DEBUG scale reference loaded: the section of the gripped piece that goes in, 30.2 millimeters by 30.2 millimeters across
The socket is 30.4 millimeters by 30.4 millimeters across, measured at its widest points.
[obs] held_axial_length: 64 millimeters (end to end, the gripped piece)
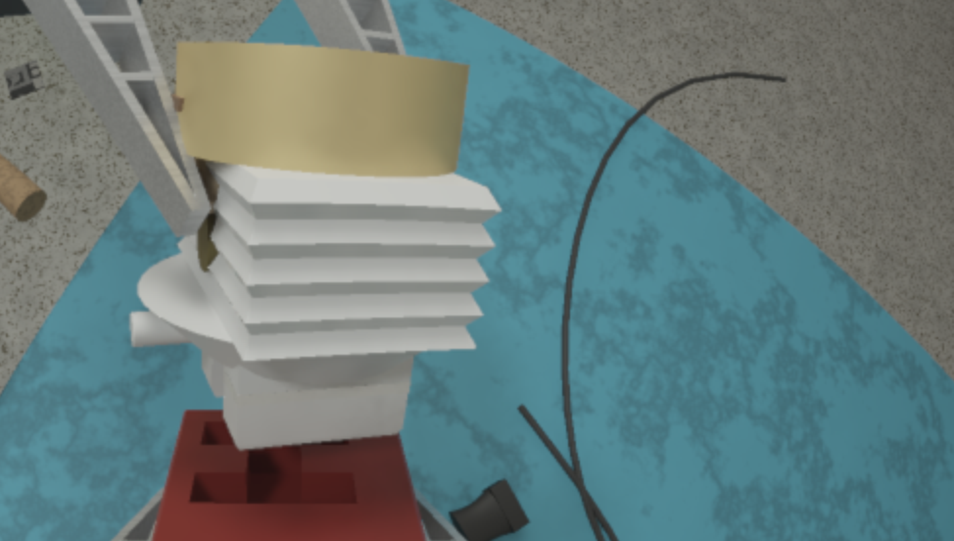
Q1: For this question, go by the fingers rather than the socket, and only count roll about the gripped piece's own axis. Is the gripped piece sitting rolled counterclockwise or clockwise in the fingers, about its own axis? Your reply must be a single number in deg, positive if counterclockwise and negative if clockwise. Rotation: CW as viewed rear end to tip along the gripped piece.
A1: -16

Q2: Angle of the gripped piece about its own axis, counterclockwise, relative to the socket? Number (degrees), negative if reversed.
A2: 17

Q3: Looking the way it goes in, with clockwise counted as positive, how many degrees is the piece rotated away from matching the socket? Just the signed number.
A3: -17

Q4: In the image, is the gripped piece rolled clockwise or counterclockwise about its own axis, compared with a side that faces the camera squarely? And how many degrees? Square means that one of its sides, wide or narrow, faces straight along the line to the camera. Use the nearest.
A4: counterclockwise, 19 degrees

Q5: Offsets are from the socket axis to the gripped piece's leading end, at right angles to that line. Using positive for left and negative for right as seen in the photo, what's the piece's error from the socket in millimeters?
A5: -4.2 mm

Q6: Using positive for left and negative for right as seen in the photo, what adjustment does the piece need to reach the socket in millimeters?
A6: +4.2 mm

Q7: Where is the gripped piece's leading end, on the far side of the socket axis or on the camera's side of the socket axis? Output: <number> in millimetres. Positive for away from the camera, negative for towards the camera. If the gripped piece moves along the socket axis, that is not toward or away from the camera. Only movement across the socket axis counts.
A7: -0.1

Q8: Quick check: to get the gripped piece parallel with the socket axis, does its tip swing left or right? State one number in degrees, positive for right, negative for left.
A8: 4

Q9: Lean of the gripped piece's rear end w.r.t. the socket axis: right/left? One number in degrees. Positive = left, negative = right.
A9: -4

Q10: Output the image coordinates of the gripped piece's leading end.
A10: [295, 402]

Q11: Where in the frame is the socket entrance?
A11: [274, 458]

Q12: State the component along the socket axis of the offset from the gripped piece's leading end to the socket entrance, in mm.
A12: 12.4 mm

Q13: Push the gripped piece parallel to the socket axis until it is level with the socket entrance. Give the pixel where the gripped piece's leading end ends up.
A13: [295, 458]
